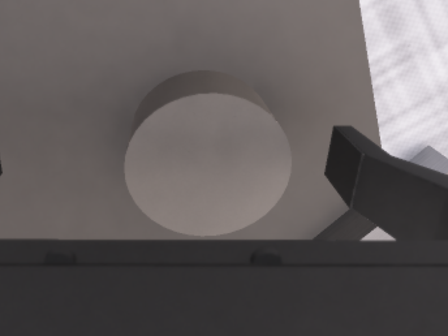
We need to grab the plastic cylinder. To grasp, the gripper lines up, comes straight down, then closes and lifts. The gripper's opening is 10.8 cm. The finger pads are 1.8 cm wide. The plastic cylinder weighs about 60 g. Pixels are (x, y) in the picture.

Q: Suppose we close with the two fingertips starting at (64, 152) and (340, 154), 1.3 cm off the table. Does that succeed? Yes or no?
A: Yes
